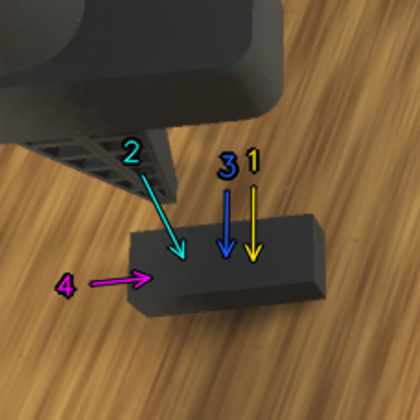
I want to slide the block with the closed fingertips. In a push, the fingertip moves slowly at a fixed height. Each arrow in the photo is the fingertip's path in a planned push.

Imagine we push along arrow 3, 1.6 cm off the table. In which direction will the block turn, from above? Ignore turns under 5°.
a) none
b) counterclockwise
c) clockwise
a

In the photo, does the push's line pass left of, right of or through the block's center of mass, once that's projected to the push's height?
Through it

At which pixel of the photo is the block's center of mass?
(229, 266)

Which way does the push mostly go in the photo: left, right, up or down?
down

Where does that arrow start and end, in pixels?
From (227, 191) to (226, 255)
